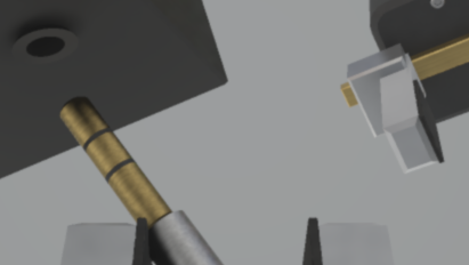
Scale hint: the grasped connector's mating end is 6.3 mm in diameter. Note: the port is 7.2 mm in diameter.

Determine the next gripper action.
Swing the grasped connector's tail end 21 degrees to the left and 3 degrees further from the camera, pivoting on its tip. Shift the grasped connector 2.5 mm to the left and 8.5 mm nearer to the camera. Then push it straight in.
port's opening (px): (45, 46)
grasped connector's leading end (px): (72, 104)
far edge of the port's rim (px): (47, 56)
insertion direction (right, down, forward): [-0.28, -0.87, 0.41]
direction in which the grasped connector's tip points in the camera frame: [-0.60, -0.72, 0.35]
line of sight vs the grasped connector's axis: 63 degrees
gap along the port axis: 8.7 mm
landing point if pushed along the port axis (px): (63, 65)
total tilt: 21 degrees
